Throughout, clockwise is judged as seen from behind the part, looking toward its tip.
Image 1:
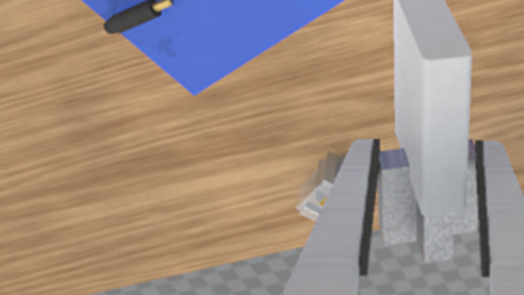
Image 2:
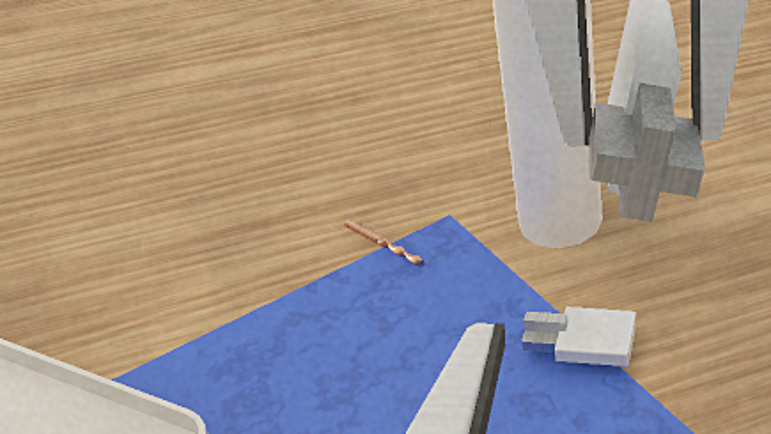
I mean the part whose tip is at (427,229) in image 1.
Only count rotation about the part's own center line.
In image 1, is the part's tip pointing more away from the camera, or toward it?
Away
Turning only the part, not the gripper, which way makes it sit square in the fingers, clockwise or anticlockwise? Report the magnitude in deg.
14° clockwise
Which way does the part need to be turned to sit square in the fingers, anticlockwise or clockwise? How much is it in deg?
14° clockwise
